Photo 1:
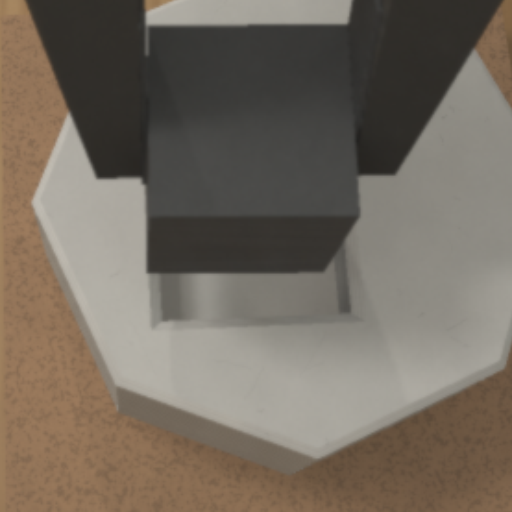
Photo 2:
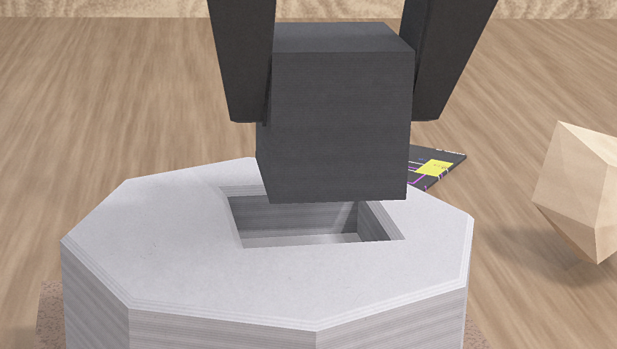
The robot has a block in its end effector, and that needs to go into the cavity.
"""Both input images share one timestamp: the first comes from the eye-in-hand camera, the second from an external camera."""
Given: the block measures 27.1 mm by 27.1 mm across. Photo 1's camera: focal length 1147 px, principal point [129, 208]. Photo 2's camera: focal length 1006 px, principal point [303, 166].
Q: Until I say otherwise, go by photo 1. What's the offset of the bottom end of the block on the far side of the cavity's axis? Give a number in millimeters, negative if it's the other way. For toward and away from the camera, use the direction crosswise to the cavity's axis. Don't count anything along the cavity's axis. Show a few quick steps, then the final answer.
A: Photo 1: lower end at [232, 189], cavity at [250, 223]
Photo 2: lower end at [326, 177], cavity at [306, 211]
Let g be the gap along the axis, d the offset away from photo 1's camera, and s the offset to the right in photo 1
s ≈ -4.4 mm
In photo 1 it looks 4.1 mm out along the axis: 0.3 g + 0.95 d + 0.04 s = 4.1
In photo 2 it looks 7.1 mm out along the axis: 0.93 g - 0.38 d + 0.06 s = 7.1
Solving: g = 8.6 mm, d = 1.8 mm
Answer: 1.8
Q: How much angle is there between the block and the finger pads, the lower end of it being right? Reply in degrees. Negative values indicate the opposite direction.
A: -1
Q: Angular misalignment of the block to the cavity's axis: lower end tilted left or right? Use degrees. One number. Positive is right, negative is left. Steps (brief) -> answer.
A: Lower end at [232, 189]
30 mm back along its center line: [251, 117]
If it were straight, that would be at [251, 117]
The difference has a component of 0.0 px left
At about 7.61 px/mm, that's 0.0 / 7.61 = 0.0 mm
Its tail end leans asin(0.0 / 30) = 0° that way
Answer: 0
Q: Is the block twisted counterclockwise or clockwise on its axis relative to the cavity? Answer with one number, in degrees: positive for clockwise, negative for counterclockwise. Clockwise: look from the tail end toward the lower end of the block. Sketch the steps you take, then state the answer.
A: Across its lower end, its midline runs from [145, 189] to [318, 189]
Matched to the cavity, that would run from [145, 192] to [318, 185]
So it's rolled about 2° clockwise
Answer: 2
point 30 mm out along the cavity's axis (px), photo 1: [272, 160]
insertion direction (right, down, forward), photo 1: [0.00, 0.30, 0.95]
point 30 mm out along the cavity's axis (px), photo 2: [310, 75]
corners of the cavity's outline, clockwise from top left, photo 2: [226, 189], [359, 183], [394, 236], [244, 244]
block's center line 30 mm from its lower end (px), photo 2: [331, 36]
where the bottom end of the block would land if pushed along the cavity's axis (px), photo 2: [325, 216]
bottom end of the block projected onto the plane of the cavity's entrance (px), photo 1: [227, 205]
